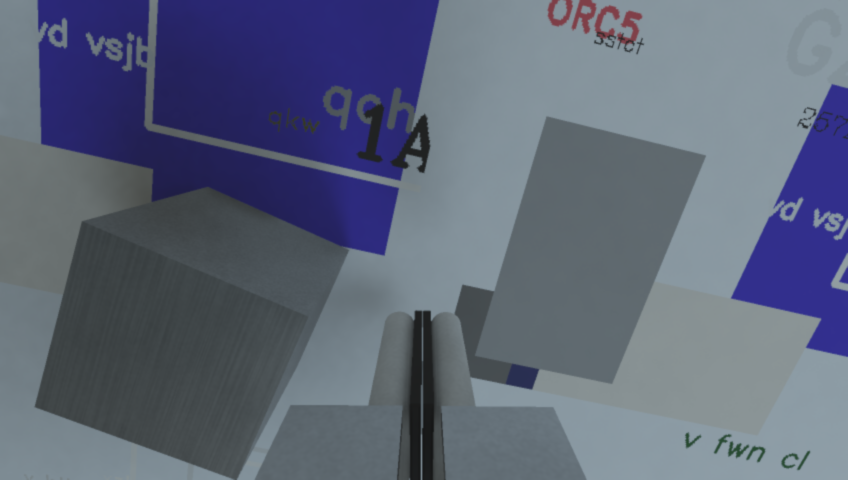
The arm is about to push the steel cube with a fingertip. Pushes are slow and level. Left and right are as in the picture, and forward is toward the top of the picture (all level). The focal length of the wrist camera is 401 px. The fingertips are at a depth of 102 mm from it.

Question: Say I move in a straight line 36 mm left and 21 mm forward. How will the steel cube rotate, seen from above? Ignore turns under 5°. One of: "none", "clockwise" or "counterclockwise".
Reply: counterclockwise

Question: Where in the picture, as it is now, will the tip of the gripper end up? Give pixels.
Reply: (272, 266)

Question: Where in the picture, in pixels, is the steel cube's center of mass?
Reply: (220, 314)
